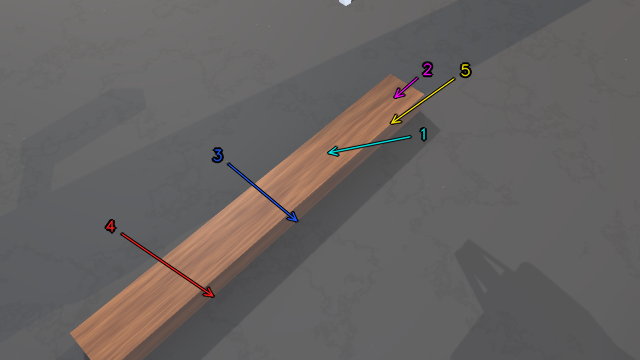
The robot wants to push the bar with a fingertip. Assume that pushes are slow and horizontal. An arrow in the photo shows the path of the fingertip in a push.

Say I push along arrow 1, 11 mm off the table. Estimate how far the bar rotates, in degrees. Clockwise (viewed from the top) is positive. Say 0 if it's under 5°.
-8
